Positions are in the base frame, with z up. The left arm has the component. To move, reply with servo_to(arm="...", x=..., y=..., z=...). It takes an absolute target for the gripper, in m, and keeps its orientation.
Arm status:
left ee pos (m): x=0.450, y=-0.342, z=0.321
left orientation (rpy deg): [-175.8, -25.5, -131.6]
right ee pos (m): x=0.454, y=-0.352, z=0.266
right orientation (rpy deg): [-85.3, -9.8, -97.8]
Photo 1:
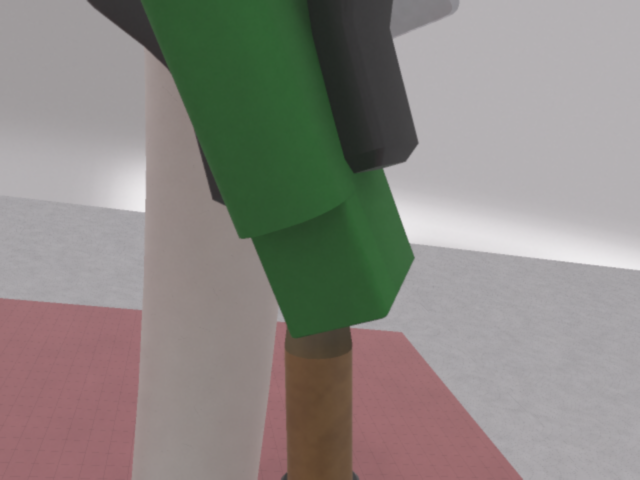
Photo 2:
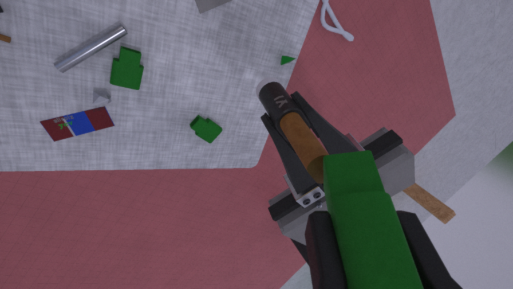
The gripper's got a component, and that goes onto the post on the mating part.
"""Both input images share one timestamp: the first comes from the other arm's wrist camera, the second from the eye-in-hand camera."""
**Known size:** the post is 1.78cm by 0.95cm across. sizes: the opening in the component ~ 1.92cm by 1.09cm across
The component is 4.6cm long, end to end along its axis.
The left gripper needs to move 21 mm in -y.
servo_to(arm="left", x=0.450, y=-0.363, z=0.321)
